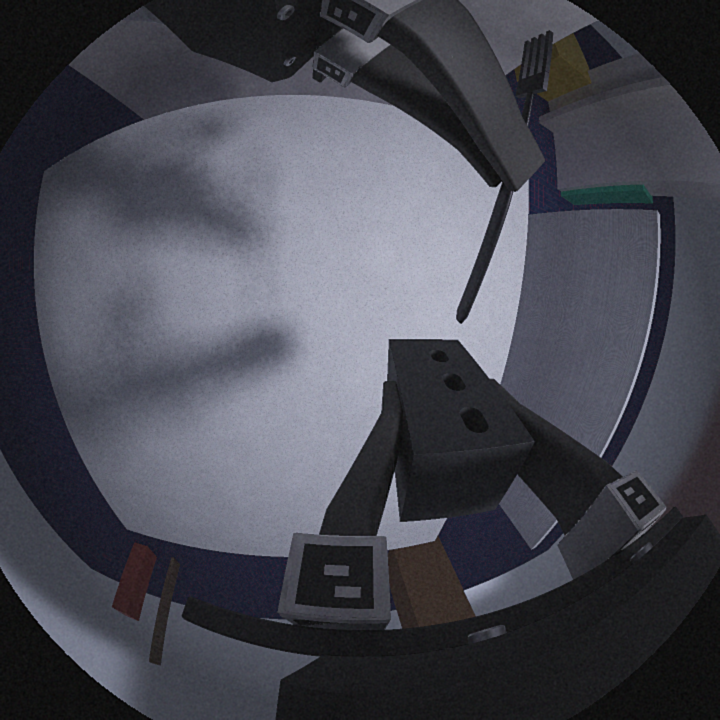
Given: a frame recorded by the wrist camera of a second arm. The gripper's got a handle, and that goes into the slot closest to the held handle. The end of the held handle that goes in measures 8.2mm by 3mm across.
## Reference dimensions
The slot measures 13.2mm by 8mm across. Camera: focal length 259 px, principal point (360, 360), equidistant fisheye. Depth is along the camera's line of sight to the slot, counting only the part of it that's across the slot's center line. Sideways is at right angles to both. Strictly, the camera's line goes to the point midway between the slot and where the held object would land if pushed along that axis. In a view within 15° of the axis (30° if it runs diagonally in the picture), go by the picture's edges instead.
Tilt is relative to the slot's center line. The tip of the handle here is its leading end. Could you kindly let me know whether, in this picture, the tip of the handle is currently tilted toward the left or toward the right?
The tip is tilted toward the left.
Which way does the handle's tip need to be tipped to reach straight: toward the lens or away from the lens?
Toward the lens, by 5.6°.
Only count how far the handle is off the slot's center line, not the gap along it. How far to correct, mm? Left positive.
7.1 mm
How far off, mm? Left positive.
-7.1 mm
